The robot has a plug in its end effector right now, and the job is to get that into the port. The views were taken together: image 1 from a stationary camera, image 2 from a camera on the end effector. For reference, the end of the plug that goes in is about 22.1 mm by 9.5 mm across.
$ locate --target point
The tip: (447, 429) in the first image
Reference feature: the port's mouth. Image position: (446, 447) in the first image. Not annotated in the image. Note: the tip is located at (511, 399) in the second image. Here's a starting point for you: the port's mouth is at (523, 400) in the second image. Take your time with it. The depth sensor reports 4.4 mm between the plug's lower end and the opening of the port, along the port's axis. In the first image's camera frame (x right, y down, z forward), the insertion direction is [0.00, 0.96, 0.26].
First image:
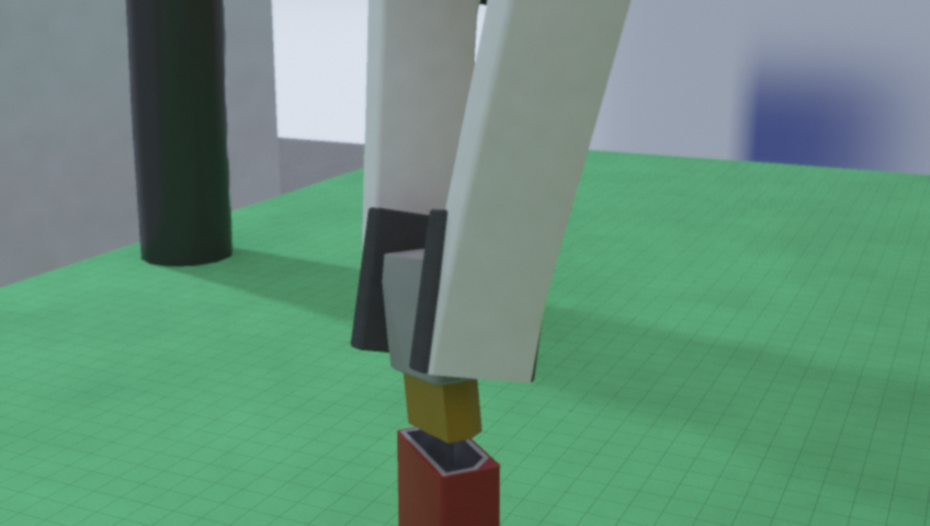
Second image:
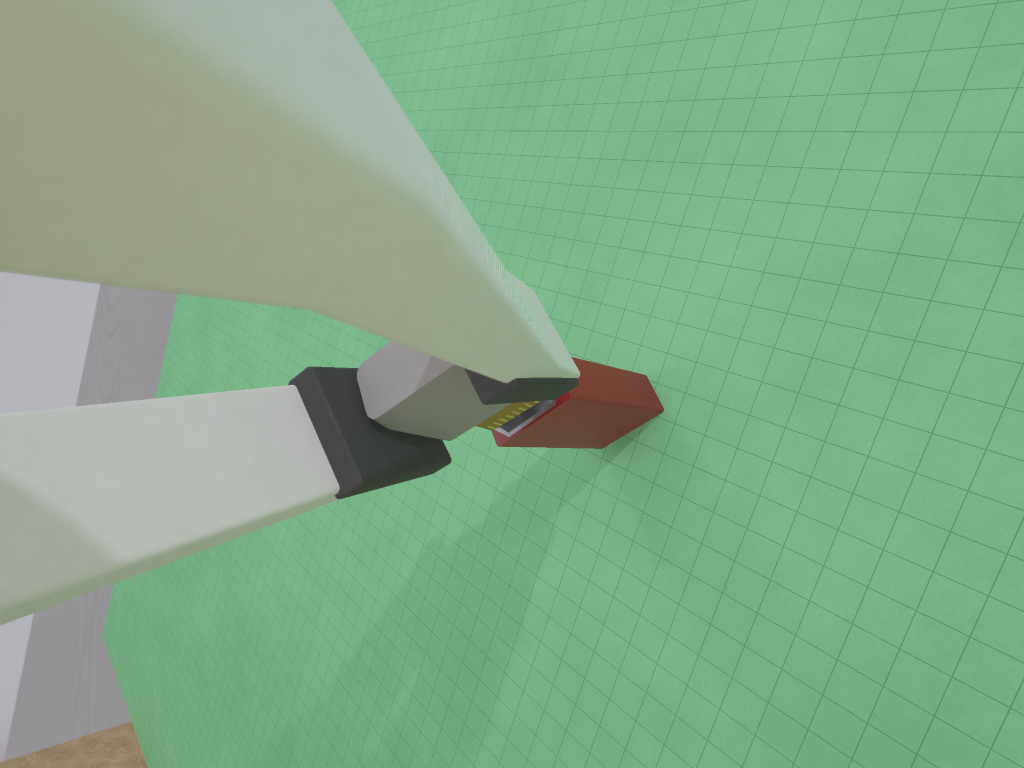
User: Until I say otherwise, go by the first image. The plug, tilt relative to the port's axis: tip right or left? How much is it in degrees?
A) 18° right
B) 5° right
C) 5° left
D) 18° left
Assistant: B

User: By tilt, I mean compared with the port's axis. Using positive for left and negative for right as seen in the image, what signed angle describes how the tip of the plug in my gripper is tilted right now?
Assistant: -5°

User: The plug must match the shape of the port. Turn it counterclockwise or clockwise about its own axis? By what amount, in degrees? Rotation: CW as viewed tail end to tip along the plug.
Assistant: clockwise, 1°

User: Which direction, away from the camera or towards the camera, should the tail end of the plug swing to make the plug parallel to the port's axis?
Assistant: towards

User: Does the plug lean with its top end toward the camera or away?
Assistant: away

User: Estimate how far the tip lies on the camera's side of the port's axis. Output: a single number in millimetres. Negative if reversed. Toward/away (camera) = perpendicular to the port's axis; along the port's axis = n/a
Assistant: 0.3
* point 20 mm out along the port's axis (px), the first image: (446, 361)
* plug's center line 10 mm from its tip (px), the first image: (443, 384)
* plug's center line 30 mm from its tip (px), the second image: (435, 372)
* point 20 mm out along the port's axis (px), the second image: (467, 393)
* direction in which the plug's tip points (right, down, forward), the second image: [0.52, 0.21, 0.83]
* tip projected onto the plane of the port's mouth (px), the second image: (522, 401)
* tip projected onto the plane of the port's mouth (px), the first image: (447, 448)

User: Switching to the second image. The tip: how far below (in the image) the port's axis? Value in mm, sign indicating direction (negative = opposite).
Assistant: 0.2

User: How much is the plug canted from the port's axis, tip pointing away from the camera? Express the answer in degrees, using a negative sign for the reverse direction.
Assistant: 8
